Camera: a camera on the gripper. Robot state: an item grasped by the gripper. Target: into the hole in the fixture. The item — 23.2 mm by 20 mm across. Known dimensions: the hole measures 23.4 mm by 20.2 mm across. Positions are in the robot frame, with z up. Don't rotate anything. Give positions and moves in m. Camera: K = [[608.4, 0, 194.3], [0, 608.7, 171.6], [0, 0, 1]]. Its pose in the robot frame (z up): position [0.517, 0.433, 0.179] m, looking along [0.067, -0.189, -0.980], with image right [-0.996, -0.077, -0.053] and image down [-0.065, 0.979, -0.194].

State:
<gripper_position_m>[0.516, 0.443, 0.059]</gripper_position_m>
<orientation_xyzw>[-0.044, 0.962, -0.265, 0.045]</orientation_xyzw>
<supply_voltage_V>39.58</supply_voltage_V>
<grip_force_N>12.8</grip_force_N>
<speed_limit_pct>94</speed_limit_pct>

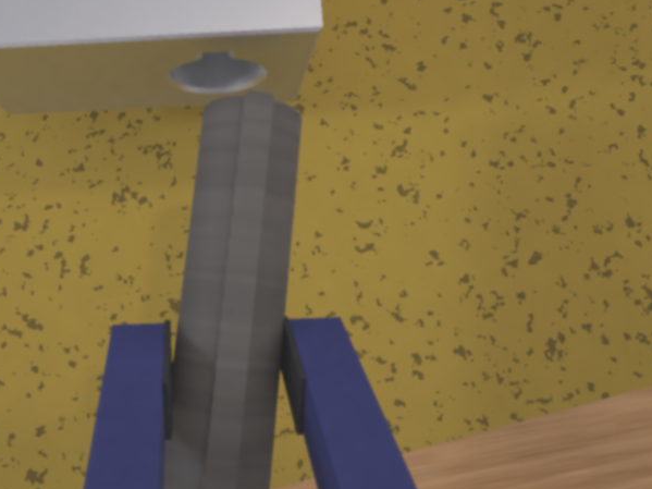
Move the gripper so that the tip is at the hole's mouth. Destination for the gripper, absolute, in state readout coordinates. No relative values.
[0.524, 0.433, 0.050]
